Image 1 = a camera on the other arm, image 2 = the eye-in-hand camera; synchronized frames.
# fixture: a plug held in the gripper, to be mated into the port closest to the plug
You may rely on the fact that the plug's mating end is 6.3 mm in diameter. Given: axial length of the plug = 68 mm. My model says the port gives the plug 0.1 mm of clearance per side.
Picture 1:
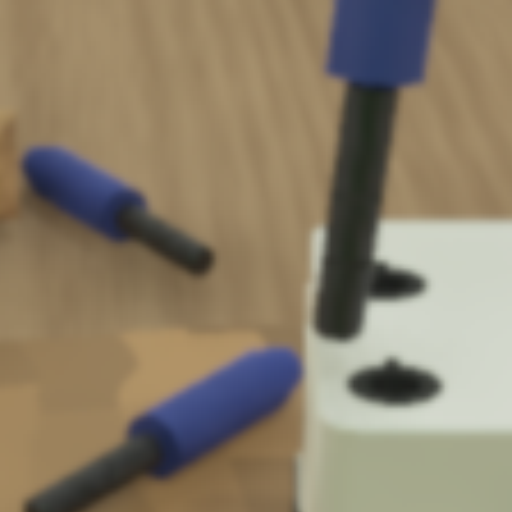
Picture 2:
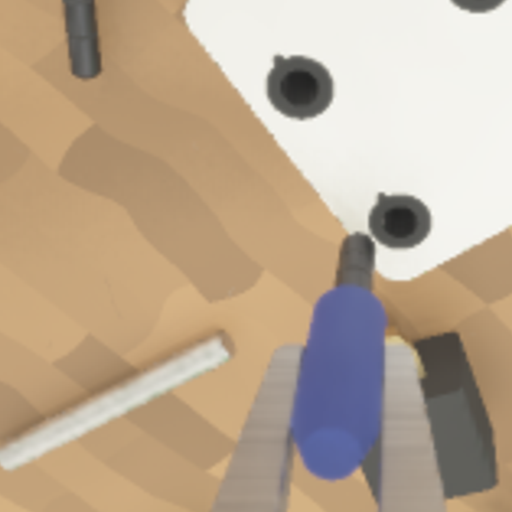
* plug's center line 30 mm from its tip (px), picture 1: (374, 76)
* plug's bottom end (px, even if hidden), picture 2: (358, 246)
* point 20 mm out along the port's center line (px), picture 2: (399, 282)
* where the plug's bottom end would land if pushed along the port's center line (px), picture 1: (333, 376)
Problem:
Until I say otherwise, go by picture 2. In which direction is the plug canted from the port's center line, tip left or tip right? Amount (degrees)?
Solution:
right, 1°
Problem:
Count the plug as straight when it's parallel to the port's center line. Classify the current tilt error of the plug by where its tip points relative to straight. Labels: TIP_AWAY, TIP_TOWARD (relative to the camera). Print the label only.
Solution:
TIP_AWAY
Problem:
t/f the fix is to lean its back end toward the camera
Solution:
false
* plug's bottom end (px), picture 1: (336, 336)
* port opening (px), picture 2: (400, 222)
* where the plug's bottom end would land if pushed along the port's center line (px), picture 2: (359, 231)
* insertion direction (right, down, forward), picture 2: [0.00, -0.51, 0.86]
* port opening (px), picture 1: (394, 385)
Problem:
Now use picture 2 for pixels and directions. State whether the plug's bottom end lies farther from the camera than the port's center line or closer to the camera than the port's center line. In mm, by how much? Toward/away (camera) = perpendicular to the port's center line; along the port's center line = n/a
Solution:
farther, 2.5 mm
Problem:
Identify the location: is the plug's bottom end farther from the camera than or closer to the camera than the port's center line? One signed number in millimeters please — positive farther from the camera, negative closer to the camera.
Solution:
2.5
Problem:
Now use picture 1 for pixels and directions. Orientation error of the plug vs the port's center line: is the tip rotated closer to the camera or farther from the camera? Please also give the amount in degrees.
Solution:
closer, 9°
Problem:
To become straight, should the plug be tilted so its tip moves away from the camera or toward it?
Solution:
It should be tilted so its tip moves away from the camera.
